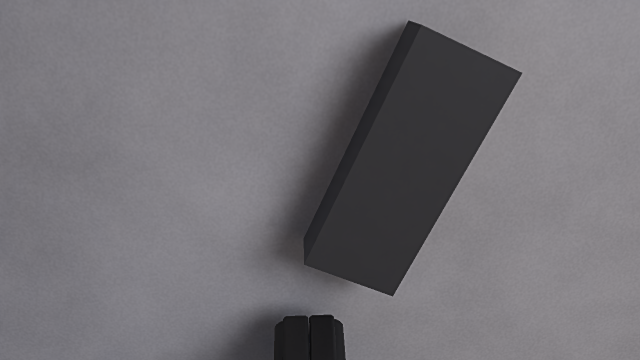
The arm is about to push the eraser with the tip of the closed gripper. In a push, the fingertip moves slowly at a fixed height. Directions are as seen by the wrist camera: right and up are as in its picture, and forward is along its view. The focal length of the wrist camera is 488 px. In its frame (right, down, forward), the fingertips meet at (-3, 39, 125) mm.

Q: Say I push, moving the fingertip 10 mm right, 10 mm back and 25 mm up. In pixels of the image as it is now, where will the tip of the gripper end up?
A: (348, 239)

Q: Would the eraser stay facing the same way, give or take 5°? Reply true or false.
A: true
